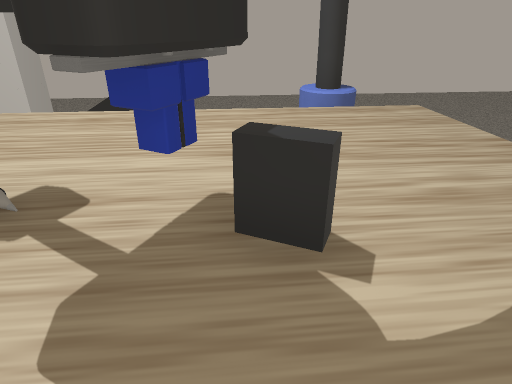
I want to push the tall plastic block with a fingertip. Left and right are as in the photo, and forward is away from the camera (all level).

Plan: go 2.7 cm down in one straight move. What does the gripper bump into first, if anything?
Nothing
